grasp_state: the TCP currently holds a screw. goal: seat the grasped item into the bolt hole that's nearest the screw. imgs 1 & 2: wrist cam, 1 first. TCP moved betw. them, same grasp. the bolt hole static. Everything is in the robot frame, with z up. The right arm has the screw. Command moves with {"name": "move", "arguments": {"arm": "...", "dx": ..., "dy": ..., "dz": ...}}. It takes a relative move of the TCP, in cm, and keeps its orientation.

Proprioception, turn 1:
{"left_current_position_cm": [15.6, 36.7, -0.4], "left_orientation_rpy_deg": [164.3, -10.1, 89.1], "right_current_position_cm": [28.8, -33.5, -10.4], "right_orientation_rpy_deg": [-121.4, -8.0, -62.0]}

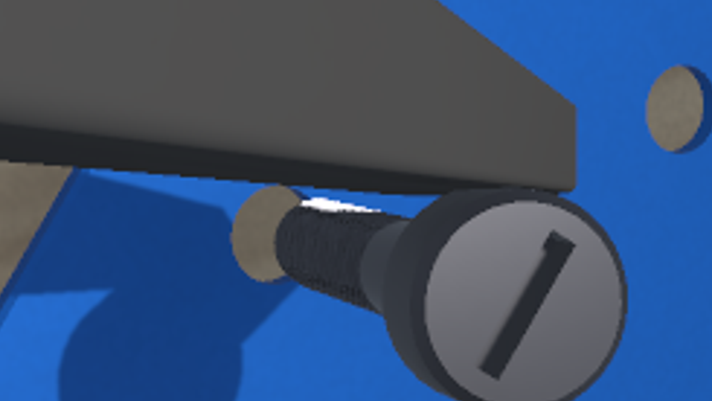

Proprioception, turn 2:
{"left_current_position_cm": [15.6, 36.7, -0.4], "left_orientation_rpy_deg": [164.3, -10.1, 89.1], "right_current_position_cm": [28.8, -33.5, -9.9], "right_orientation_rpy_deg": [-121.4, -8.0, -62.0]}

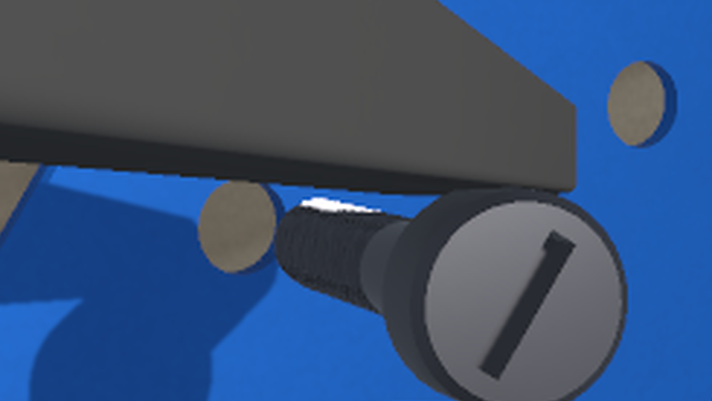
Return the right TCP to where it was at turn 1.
{"name": "move", "arguments": {"arm": "right", "dx": 0.0, "dy": 0.0, "dz": -0.5}}
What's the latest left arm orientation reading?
[164.3, -10.1, 89.1]
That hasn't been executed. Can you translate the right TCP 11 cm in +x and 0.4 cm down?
{"name": "move", "arguments": {"arm": "right", "dx": 11.0, "dy": 0.0, "dz": -0.4}}
